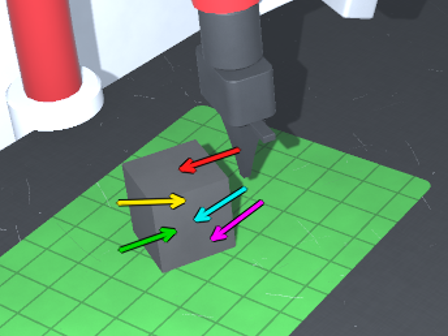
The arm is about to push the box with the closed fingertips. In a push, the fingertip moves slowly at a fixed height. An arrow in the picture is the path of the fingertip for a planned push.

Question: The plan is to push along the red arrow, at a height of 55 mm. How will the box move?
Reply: It slides, and turns counterclockwise by about 10° (seen from above).

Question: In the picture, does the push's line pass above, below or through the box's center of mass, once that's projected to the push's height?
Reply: Above it

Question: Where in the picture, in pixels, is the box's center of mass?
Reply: (179, 205)

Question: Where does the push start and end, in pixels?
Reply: From (237, 150) to (181, 168)
